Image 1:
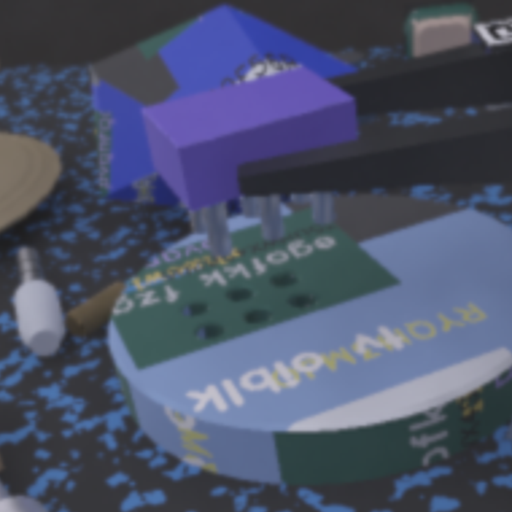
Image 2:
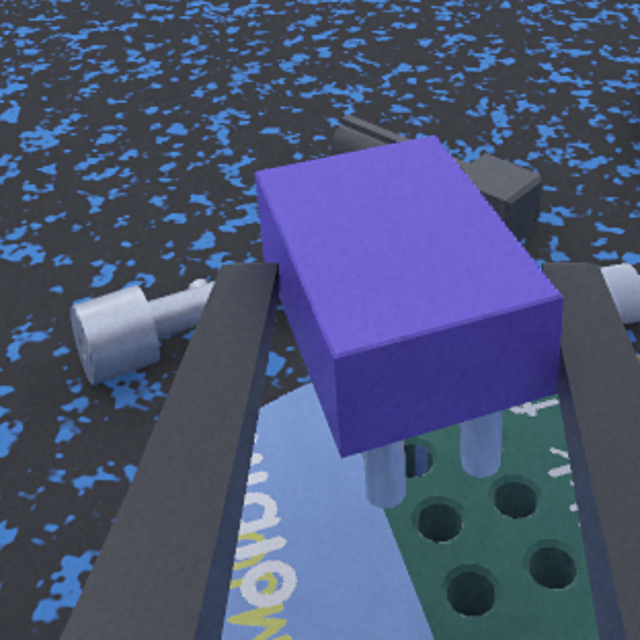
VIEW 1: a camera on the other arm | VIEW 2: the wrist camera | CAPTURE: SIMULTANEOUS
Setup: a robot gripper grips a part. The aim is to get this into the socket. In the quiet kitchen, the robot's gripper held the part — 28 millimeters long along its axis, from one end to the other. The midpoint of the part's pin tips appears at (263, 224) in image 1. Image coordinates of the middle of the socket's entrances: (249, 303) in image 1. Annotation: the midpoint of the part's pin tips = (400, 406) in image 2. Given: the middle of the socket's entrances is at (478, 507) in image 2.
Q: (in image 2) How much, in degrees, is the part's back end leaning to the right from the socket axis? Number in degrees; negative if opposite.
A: -2
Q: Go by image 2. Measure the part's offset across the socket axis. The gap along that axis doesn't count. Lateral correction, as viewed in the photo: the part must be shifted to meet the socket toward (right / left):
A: Right
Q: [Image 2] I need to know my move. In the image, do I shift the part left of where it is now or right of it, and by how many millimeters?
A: Right of it, 10.8 mm
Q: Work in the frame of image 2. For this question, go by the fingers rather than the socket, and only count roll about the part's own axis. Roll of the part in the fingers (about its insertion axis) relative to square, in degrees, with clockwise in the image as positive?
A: -20°
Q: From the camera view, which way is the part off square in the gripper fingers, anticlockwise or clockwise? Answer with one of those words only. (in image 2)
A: anticlockwise
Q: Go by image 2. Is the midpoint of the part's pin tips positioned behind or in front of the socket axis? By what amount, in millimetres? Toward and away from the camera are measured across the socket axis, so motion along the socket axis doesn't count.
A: 7.4 mm in front
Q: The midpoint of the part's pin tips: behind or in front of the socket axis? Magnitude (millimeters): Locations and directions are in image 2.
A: 7.4 mm in front
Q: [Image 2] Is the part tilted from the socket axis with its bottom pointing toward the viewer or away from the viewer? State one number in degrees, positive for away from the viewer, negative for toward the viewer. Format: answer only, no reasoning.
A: +1
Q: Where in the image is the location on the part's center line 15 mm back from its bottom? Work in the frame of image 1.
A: (253, 160)
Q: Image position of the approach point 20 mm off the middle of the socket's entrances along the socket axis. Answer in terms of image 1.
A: (236, 230)
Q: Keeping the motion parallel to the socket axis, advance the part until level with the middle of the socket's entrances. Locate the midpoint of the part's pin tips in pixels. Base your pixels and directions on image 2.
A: (401, 548)
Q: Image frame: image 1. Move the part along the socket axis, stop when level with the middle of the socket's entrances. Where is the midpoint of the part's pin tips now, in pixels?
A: (279, 323)
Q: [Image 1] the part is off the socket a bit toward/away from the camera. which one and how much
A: toward, 11.5 mm
